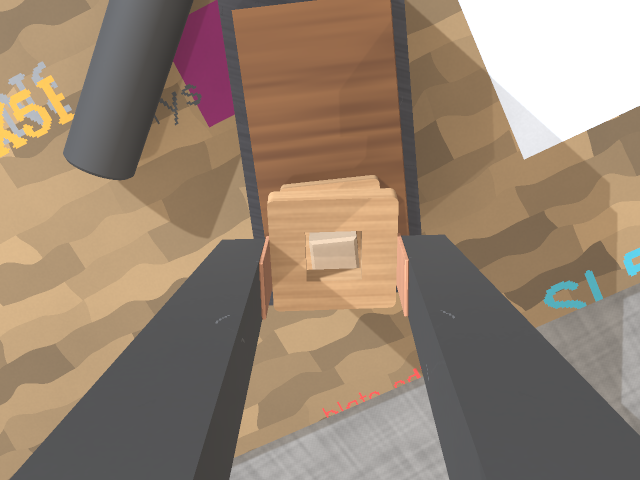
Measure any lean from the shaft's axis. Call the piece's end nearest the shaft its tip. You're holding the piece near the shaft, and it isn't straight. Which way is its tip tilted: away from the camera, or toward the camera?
toward
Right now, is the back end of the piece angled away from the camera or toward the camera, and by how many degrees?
Away from the camera, 10 degrees
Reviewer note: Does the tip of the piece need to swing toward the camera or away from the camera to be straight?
The tip needs to swing 10° away from the camera.
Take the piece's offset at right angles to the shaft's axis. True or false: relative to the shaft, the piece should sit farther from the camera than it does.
True
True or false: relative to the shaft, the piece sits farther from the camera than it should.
False
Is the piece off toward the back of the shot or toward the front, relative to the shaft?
Toward the front
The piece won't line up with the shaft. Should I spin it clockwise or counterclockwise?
Spin it 5° counterclockwise.
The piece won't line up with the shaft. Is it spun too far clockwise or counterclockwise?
It's spun 5° too far clockwise.
